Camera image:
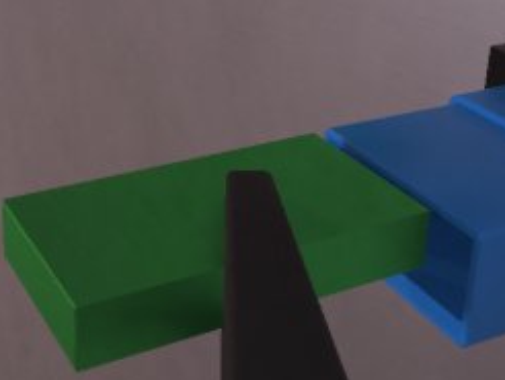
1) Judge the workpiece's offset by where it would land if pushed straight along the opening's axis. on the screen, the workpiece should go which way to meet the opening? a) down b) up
a
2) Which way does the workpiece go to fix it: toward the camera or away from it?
Away from the camera, 2.7 mm.
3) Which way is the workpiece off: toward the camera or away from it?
Toward the camera, 2.7 mm.
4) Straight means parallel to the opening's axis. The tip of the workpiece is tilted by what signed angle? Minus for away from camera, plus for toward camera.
-2.0°
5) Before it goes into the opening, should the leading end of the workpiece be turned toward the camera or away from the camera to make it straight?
toward
